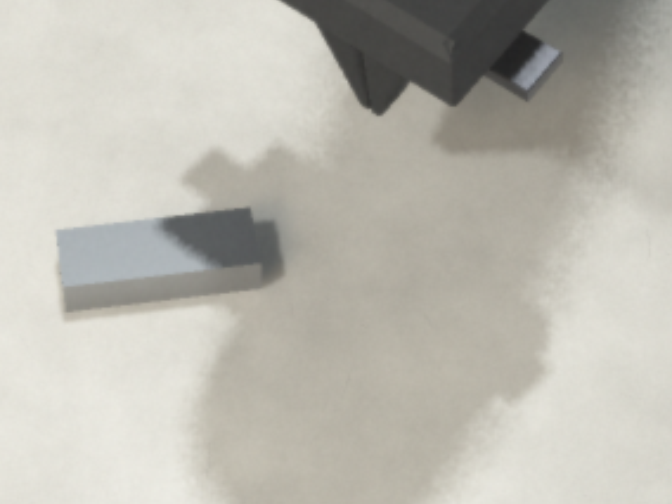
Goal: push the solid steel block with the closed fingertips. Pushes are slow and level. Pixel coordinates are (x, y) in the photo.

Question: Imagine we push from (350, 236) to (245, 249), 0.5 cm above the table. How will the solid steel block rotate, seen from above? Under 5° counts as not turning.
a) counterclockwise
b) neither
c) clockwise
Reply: b
